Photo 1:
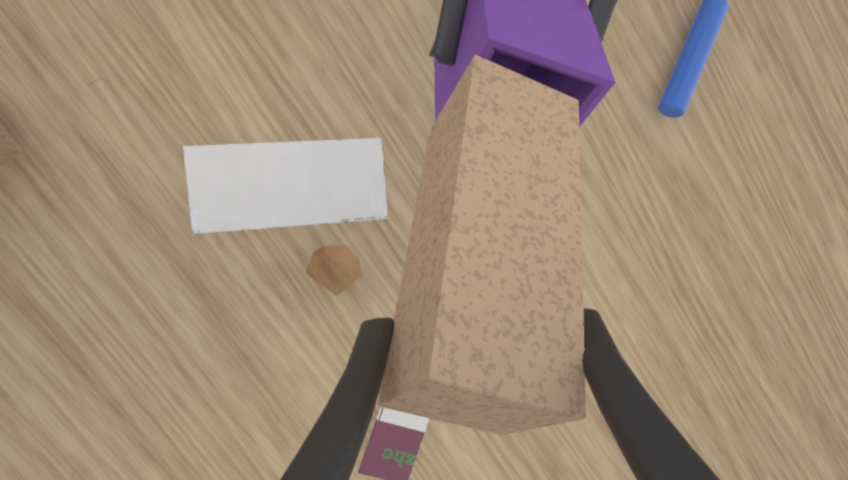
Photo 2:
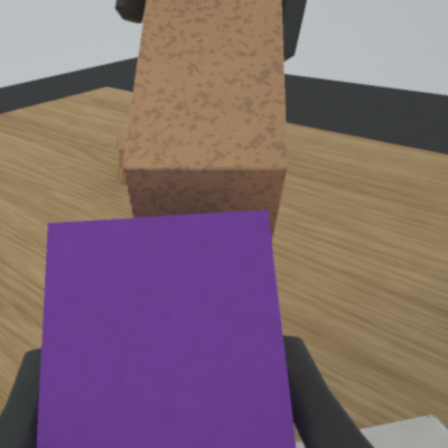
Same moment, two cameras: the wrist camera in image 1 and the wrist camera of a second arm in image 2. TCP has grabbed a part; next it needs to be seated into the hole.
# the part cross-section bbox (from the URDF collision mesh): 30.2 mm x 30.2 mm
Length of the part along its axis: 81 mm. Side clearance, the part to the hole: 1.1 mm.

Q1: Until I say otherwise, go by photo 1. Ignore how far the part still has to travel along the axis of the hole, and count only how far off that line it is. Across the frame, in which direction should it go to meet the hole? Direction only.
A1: right
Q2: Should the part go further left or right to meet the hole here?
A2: right
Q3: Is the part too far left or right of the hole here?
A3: left
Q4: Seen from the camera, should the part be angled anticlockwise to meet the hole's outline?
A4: Yes
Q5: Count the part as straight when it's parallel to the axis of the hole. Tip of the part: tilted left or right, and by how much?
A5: Right by 9°
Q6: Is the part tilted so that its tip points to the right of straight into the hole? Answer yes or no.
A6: yes
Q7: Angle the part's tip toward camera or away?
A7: away
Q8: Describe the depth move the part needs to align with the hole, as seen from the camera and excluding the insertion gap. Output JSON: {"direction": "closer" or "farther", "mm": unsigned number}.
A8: {"direction": "farther", "mm": 8.4}
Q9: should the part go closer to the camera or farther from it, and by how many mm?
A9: farther from the camera, 8.4 mm
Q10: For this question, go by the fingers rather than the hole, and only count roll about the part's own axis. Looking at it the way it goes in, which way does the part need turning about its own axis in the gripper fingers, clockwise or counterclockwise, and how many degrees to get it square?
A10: 28° counterclockwise
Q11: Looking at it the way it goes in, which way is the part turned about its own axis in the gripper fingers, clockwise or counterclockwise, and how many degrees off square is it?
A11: 28° clockwise
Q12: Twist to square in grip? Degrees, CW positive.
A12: -28°
